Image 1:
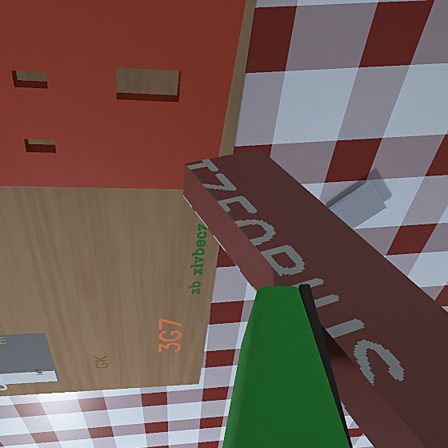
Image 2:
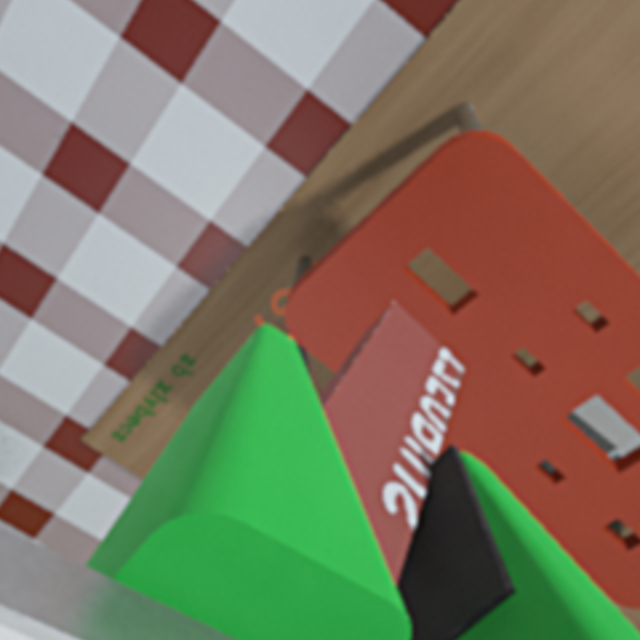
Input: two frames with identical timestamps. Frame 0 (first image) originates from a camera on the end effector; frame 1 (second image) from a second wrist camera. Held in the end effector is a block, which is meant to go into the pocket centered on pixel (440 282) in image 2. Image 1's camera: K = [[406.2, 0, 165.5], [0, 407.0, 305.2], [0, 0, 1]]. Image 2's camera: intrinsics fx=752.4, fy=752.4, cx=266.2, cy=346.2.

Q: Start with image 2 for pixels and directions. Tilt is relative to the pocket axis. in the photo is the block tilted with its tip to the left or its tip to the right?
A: right

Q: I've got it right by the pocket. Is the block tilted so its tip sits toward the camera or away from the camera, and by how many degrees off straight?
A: Tip away from the camera, 13°

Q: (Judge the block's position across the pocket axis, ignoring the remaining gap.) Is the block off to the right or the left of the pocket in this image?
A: The left

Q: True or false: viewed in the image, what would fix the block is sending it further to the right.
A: True

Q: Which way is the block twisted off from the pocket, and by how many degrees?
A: Counterclockwise, 4°

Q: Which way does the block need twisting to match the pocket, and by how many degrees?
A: Clockwise, 4°

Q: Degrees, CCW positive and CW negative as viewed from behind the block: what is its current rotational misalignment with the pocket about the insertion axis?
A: 4°

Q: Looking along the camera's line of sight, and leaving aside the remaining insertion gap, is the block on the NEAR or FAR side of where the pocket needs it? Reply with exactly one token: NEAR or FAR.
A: NEAR

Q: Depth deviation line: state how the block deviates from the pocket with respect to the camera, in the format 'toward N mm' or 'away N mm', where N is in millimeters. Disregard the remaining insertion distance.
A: toward 11 mm

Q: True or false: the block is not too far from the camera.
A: True
